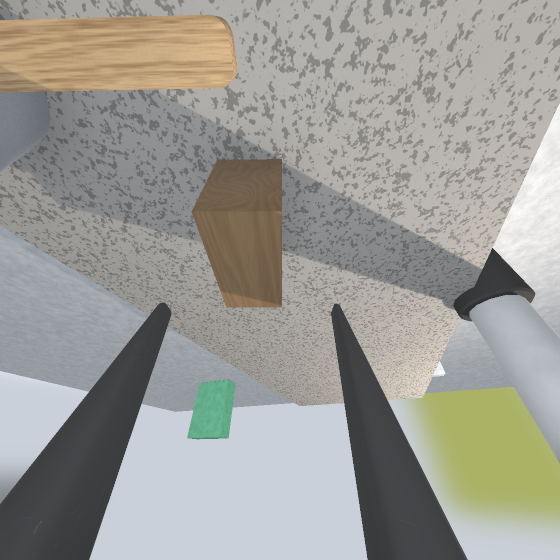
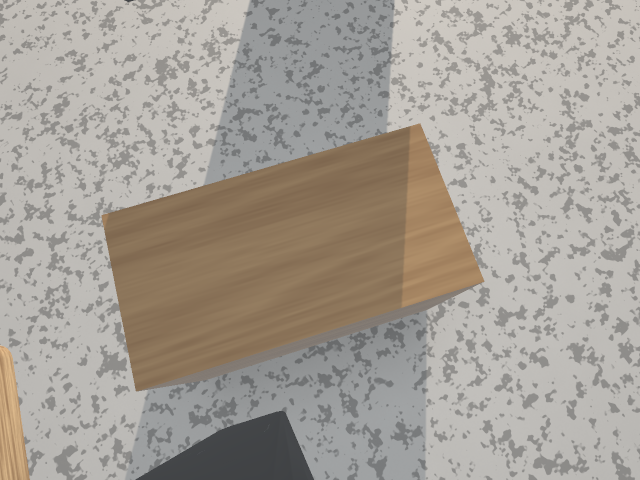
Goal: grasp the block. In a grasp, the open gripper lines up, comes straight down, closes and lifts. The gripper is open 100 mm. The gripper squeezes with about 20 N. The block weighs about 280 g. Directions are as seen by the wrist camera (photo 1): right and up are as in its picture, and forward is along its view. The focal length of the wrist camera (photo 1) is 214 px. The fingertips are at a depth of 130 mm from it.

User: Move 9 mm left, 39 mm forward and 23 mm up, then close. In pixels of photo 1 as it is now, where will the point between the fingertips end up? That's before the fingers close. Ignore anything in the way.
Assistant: (245, 273)

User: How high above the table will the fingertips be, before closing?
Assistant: 82 mm

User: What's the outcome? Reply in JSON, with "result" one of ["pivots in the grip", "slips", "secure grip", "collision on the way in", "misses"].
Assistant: {"result": "misses"}
